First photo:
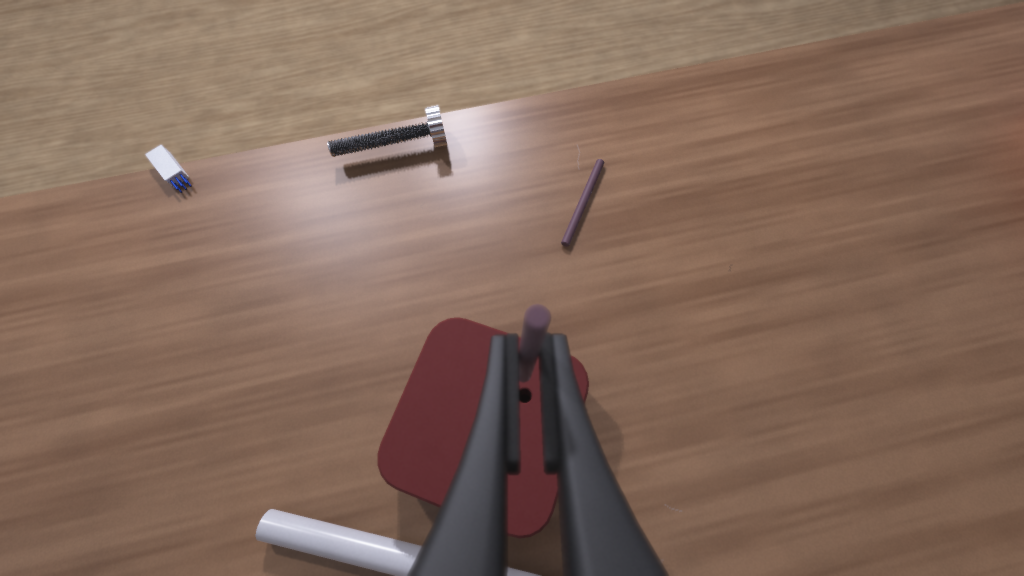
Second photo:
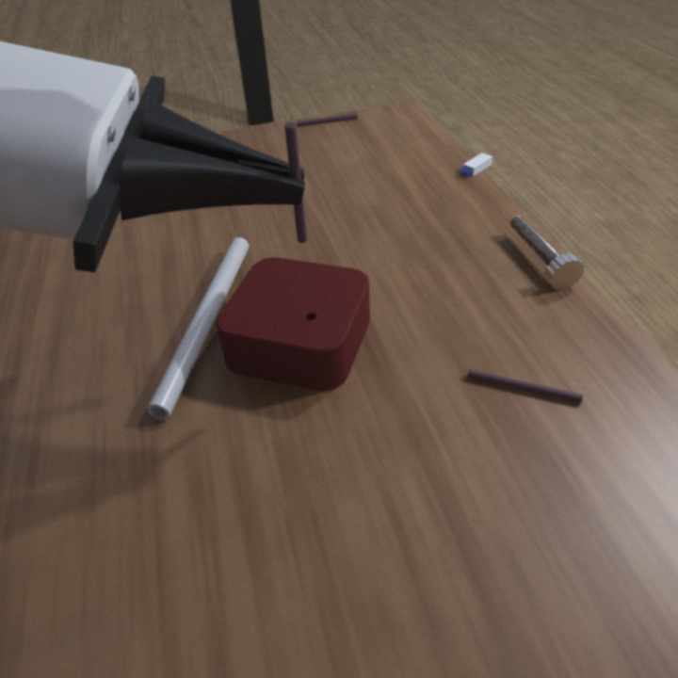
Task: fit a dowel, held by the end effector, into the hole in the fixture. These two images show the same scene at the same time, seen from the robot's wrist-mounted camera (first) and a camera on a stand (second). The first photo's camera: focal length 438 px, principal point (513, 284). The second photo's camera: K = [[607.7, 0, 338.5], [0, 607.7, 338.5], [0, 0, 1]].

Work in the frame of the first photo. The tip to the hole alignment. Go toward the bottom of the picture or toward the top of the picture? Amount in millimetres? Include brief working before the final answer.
Tip at (523, 374), hole at (524, 395)
Gap along the axis ≈ 40.5 mm
Pushed straight in, it lands at (523, 396)
Its miss has a component of 0.4 px toward the bottom of the picture
Scale that way ≈ 2.96 px/mm
Offset = 0.4 / 2.96 = 0.1 mm
Answer: 0.1 mm up

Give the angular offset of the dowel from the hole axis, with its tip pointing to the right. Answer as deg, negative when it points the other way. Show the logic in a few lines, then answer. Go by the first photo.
Tip at (523, 374)
30 mm back along its center line: (530, 346)
If it were straight, that would be at (523, 346)
The difference has a component of 7.2 px to the right
At about 5.12 px/mm, that's 7.2 / 5.12 = 1.4 mm
Its rear end leans asin(1.4 / 30) = 3° that way, so its tip points to the left
Answer: -3
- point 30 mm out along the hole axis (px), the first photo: (524, 381)
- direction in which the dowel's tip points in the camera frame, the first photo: [-0.02, 0.37, 0.93]
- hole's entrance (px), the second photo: (310, 316)
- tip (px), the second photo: (302, 240)
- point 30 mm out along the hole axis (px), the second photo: (304, 262)
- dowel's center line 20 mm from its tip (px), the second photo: (297, 198)
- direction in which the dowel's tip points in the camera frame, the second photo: [0.04, 0.70, 0.71]
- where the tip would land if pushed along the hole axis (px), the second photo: (310, 315)

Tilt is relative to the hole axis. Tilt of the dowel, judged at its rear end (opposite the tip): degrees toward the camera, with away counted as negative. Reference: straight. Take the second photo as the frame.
3°

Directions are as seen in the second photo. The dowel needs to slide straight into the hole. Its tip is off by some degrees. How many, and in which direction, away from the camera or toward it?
3 degrees, away from the camera.
